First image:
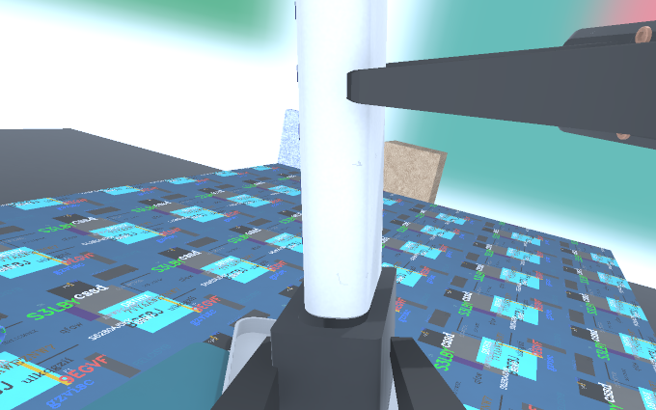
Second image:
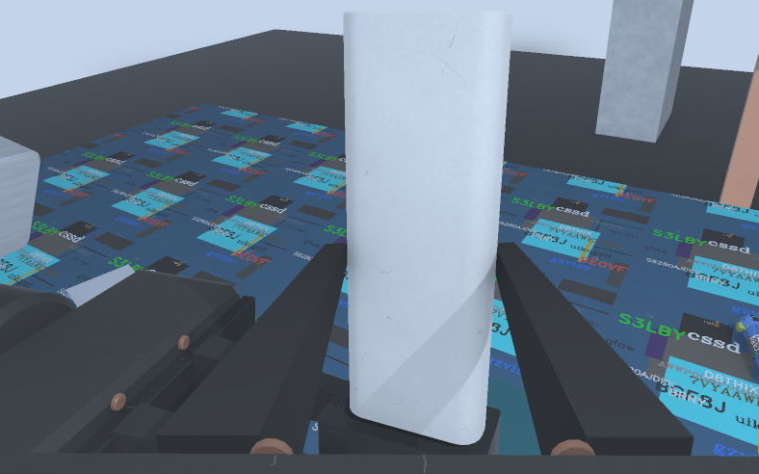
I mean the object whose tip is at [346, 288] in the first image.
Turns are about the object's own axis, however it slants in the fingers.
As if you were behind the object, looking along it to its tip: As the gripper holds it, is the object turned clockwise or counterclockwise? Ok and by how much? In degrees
Clockwise, 20.0°
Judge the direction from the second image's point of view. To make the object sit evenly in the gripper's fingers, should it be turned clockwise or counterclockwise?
Counterclockwise
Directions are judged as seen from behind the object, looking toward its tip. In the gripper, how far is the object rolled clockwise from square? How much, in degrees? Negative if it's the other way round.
20.0
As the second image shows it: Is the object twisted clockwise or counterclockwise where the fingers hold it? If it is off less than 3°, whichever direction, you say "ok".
Clockwise
